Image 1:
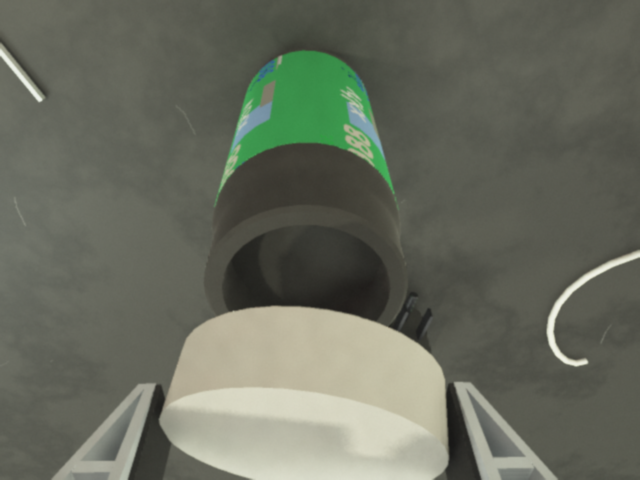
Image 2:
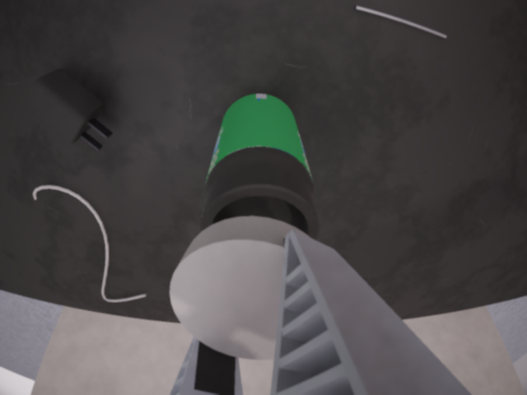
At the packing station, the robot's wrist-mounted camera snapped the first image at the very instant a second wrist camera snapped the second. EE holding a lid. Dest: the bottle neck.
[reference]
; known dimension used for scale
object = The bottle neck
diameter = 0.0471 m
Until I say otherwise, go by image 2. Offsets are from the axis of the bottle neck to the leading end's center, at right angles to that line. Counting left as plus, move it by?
-2 mm
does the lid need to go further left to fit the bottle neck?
no
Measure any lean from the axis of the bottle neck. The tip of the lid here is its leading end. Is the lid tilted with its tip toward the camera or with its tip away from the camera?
It's tilted 13° with its tip away from the camera.
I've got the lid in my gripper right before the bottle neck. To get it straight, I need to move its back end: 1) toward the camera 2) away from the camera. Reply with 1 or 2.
2
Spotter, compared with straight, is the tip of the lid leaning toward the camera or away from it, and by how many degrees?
Away from the camera, 13°
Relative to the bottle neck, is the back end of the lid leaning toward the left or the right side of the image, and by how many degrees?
Toward the left side, 6 degrees
